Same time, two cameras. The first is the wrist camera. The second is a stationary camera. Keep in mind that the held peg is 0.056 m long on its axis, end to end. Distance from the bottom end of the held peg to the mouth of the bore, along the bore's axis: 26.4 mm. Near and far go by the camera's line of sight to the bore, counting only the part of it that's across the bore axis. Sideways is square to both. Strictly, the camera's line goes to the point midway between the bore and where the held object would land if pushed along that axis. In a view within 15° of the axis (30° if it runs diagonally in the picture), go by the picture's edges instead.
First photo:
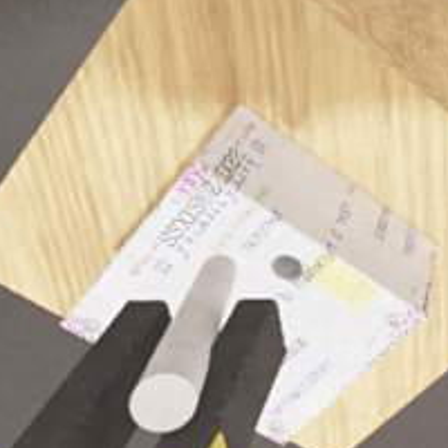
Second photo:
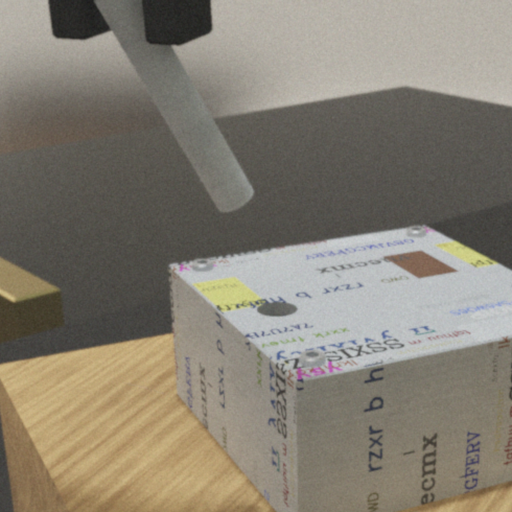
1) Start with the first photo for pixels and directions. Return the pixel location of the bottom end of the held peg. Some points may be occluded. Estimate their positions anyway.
[219, 271]
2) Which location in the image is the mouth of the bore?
[287, 267]
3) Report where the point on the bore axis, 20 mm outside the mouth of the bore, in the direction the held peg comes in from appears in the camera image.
[260, 329]
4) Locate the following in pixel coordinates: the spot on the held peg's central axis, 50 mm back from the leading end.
[173, 380]
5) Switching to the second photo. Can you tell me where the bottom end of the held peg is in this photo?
[235, 199]
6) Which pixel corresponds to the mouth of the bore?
[277, 309]
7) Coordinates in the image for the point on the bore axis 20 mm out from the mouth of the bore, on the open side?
[274, 204]
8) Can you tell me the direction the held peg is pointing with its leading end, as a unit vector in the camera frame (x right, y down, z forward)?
[0.41, 0.69, 0.59]
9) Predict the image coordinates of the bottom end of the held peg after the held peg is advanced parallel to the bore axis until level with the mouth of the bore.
[241, 351]
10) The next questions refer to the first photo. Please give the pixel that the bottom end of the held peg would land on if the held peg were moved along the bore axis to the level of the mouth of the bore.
[262, 194]
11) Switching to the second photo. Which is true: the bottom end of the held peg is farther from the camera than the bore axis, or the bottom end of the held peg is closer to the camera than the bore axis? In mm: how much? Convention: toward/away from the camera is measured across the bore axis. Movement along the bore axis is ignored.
closer, 19.0 mm
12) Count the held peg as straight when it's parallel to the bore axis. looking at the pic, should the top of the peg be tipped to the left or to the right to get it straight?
right
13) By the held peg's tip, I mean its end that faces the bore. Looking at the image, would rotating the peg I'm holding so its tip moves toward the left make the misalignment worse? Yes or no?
No
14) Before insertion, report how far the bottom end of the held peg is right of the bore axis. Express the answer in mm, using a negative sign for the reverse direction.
-6.5
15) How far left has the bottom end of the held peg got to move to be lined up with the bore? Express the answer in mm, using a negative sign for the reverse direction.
-6.5
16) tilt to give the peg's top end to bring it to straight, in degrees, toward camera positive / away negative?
-14°
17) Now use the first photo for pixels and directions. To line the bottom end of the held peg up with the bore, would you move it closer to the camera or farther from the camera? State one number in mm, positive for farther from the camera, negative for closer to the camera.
16.3
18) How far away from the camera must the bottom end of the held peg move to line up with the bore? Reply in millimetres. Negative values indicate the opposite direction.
16.3
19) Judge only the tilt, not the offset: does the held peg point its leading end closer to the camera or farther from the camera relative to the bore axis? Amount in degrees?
farther, 28°
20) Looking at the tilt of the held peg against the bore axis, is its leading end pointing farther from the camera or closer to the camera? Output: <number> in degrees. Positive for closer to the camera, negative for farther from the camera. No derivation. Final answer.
-28
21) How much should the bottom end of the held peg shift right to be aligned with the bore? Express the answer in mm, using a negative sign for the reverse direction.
11.7
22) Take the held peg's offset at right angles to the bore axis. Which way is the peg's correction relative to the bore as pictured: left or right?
Right
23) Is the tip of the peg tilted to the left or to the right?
The tip is tilted to the left.
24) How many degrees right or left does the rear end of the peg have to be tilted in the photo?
3° left.
